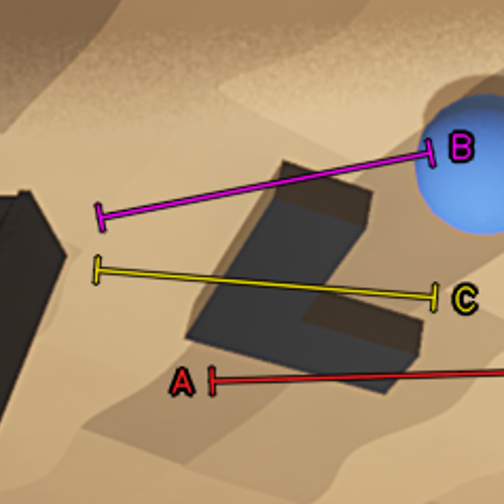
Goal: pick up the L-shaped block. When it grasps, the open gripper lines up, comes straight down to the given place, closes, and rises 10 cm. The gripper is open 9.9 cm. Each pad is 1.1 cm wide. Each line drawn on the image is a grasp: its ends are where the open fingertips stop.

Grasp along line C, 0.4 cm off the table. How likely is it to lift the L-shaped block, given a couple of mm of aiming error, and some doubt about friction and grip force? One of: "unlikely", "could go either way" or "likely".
likely
